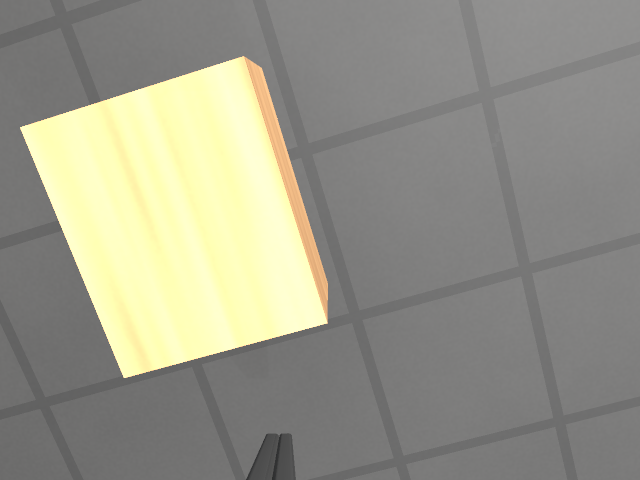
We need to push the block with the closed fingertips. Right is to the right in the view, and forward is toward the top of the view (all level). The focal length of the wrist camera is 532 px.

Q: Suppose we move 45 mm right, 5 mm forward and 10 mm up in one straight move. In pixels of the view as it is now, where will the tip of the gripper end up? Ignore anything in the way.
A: (560, 466)

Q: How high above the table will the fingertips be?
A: 24 mm

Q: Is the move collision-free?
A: Yes.
